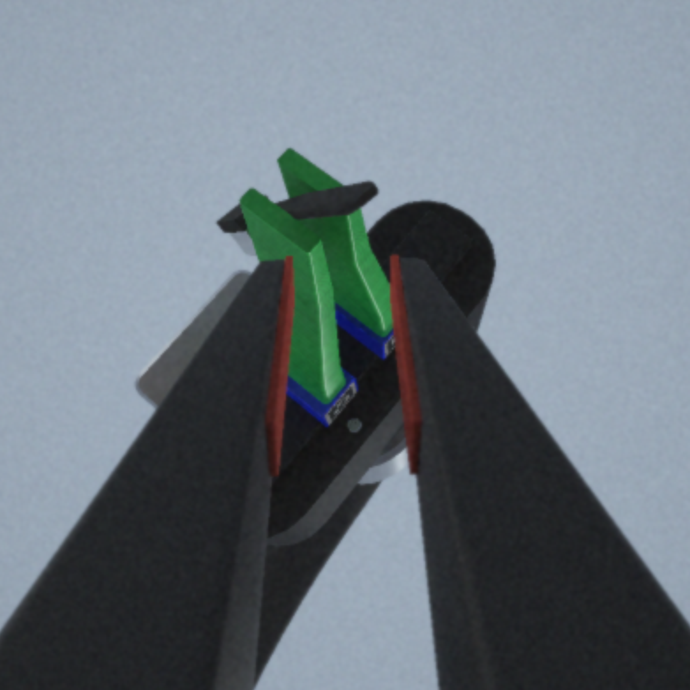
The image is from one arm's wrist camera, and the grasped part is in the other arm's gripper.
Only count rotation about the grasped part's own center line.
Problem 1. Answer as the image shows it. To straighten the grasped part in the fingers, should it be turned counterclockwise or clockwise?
Counterclockwise

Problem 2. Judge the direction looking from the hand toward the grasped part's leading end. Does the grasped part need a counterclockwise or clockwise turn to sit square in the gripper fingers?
Clockwise
